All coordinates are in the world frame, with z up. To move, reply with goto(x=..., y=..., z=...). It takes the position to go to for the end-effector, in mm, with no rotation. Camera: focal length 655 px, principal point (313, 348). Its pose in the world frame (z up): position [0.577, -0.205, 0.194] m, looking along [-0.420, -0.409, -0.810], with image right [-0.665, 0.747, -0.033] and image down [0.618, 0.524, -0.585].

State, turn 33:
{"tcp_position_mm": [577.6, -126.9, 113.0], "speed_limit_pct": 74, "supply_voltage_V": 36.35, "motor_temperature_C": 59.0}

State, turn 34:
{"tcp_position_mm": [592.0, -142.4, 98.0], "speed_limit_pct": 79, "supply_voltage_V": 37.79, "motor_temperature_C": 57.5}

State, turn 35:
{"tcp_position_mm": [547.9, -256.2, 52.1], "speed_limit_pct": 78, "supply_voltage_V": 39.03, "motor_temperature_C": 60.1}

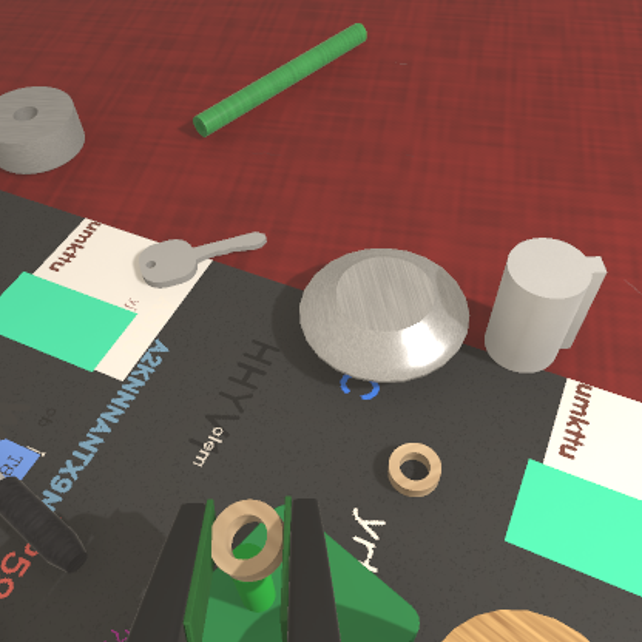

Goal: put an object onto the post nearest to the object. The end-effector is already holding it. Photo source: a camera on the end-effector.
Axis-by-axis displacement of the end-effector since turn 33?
[-29.7, -129.3, -60.9]
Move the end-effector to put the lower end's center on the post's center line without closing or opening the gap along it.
goto(x=550.4, y=-256.9, z=52.1)
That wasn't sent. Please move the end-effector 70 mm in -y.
goto(x=547.9, y=-326.2, z=52.1)
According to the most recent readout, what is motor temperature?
60.1 C
